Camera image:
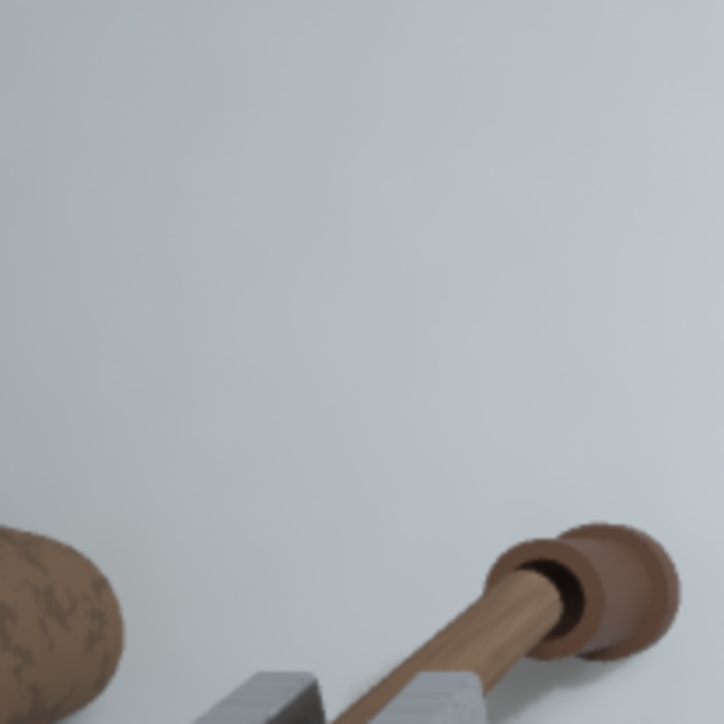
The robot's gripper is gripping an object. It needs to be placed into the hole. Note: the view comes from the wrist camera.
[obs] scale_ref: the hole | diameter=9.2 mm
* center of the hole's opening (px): (543, 600)
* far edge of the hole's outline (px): (502, 605)
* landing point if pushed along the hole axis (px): (546, 600)
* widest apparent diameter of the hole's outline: 84 px
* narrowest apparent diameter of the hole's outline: 81 px
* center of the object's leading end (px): (527, 602)
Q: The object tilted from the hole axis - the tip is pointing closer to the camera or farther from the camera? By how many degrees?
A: 6 degrees closer
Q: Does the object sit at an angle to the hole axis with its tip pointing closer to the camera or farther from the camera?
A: closer
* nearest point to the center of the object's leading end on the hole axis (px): (524, 602)
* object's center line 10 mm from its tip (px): (489, 637)
